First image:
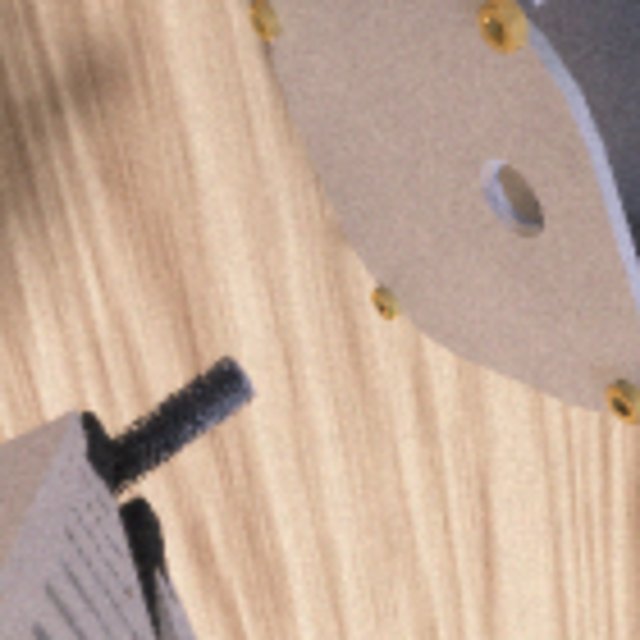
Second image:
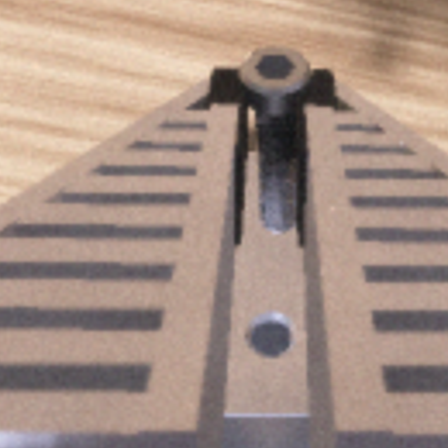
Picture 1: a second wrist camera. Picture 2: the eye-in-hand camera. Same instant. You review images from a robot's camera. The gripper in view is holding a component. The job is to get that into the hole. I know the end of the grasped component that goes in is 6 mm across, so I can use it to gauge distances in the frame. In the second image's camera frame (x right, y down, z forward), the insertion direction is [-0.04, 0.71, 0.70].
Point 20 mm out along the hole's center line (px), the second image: x=273, y=271
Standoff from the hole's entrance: 34.5 mm
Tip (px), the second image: x=279, y=218
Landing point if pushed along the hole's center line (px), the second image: x=275, y=335
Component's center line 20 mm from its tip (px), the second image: x=276, y=129
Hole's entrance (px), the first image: x=511, y=199
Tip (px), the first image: x=241, y=376

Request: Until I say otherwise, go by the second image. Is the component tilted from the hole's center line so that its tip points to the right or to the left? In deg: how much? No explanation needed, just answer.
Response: 2° right
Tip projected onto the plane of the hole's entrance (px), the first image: x=510, y=193
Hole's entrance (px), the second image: x=271, y=334
